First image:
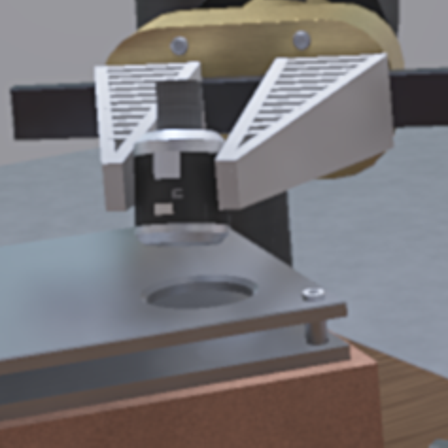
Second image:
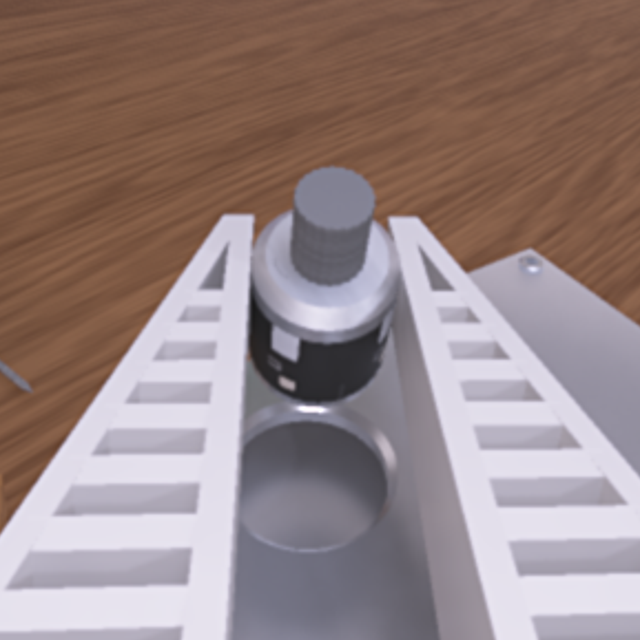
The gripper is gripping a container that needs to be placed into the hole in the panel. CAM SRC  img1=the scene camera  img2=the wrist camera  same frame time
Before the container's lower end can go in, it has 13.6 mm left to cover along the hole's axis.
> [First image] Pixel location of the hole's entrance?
x=199, y=291

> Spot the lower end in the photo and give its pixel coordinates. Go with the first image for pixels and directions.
x=182, y=244

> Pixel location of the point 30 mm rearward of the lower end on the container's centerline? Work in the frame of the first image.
x=179, y=110

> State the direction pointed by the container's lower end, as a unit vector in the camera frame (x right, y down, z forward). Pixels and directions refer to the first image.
[0.01, 0.97, -0.26]

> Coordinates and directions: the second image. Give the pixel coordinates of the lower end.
x=315, y=349

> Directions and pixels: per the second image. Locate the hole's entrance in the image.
x=308, y=467

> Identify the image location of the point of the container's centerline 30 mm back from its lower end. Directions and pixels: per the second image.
x=331, y=228

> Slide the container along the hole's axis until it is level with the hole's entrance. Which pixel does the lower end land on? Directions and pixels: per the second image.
x=311, y=416

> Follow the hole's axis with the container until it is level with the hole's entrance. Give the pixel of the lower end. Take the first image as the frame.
x=187, y=304

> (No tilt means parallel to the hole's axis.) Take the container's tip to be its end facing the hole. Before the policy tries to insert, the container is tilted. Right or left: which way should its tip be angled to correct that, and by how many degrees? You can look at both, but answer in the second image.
Right, 2 degrees

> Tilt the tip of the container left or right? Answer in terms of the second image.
Right

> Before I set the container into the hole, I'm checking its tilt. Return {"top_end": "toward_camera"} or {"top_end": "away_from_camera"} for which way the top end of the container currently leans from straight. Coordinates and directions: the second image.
{"top_end": "toward_camera"}

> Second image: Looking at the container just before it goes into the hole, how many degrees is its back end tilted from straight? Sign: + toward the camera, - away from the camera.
+18°

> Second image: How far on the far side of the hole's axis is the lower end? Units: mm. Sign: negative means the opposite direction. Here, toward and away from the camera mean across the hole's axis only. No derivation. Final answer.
9.9

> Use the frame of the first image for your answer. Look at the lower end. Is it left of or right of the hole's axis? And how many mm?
left, 2.9 mm

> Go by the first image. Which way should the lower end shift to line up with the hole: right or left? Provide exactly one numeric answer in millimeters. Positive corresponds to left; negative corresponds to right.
-2.9
